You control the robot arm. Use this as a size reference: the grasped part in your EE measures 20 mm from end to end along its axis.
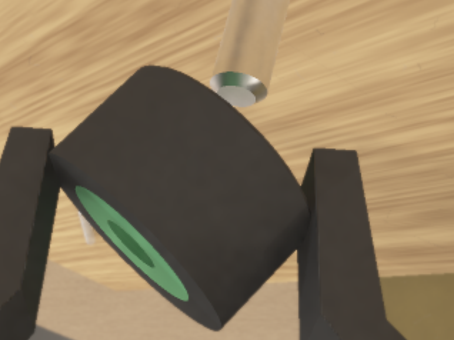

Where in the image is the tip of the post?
[236, 96]
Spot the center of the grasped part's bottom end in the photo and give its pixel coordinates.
[221, 154]
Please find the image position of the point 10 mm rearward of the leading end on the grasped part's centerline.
[176, 199]
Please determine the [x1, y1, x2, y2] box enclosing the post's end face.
[217, 85, 255, 106]
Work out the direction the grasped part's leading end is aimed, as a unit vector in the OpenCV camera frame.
[0.70, -0.69, 0.19]
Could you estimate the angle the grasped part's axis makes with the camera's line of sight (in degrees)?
71
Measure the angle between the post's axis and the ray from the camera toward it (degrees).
60
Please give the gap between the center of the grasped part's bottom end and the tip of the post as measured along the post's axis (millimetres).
11.2
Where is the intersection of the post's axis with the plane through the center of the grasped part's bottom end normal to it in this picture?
[220, 158]
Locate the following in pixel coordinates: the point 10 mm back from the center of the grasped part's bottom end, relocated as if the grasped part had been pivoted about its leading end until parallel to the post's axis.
[206, 213]
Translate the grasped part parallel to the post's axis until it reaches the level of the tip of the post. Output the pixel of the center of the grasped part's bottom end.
[237, 91]
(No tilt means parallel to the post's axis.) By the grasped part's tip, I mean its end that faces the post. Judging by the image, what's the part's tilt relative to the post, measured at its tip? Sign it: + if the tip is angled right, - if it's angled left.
29°
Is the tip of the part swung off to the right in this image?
Yes.
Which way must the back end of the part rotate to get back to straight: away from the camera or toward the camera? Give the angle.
Toward the camera, 4°
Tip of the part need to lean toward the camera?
No
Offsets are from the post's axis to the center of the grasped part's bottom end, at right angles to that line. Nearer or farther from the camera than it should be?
nearer
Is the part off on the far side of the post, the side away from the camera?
No
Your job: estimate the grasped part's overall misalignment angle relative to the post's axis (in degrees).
29
